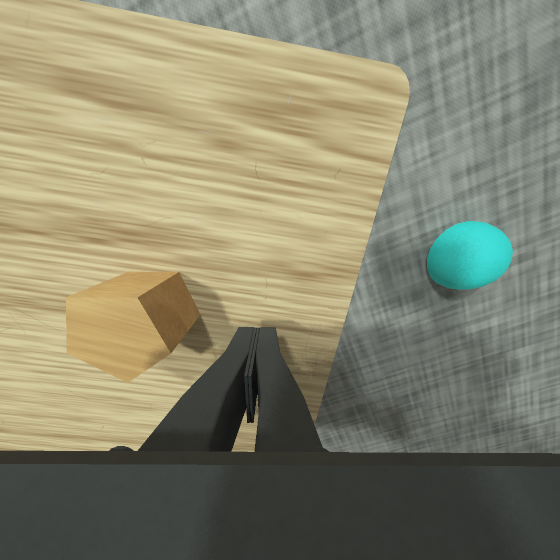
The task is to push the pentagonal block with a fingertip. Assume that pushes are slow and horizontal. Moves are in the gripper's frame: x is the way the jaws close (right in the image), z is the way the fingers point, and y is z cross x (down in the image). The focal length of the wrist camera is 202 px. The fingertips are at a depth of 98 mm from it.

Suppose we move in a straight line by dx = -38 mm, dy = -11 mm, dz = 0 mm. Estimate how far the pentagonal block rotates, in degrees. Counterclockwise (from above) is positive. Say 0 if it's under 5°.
0

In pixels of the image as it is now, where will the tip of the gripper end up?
(175, 325)

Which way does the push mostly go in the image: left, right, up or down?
left

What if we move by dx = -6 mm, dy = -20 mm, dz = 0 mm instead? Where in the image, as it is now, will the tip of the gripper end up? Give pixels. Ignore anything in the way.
(243, 310)
